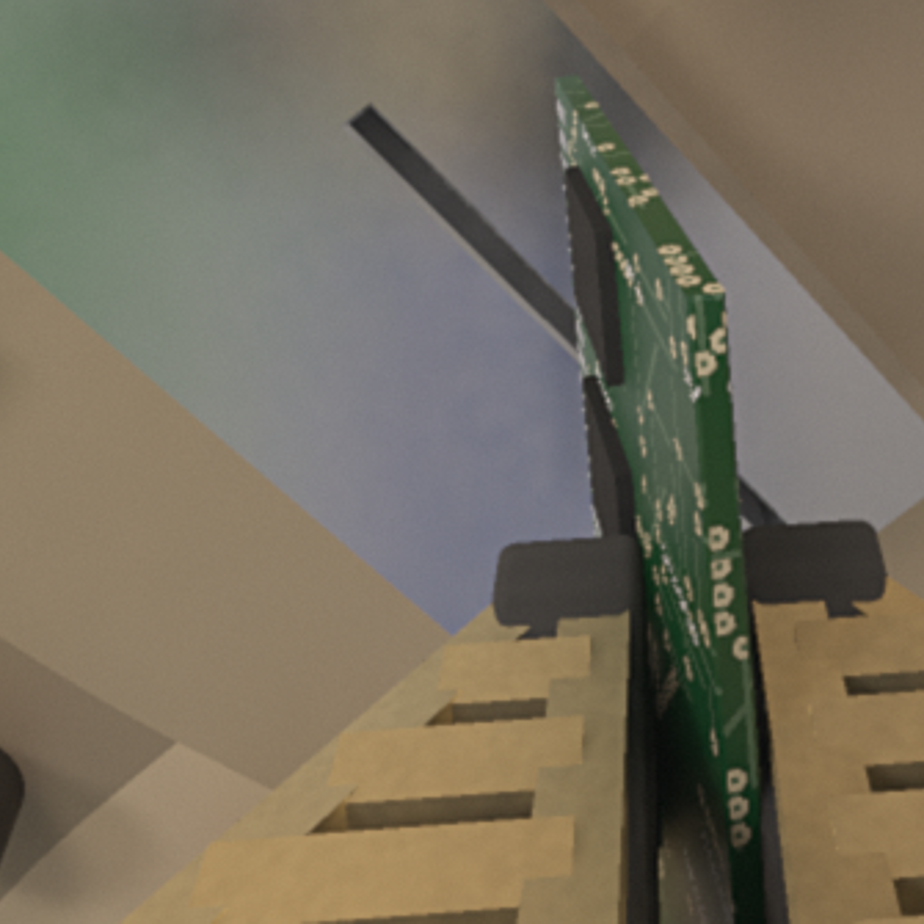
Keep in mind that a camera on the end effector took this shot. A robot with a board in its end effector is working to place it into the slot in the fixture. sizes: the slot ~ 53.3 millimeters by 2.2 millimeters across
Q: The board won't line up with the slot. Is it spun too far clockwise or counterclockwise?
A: It's spun 35.7° too far clockwise.

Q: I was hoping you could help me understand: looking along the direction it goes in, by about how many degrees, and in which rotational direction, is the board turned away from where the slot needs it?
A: 35.7° clockwise

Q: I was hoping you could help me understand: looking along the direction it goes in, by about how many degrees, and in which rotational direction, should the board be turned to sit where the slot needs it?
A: 35.7° counterclockwise

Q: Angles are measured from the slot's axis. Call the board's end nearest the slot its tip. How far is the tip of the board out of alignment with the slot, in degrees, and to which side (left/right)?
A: 5.8 degrees, left

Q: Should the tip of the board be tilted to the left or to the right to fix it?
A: The tip should be tilted to the right.

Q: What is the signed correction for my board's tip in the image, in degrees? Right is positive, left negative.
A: 5.8°

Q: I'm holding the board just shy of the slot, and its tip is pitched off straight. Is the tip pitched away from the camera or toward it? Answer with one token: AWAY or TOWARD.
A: AWAY
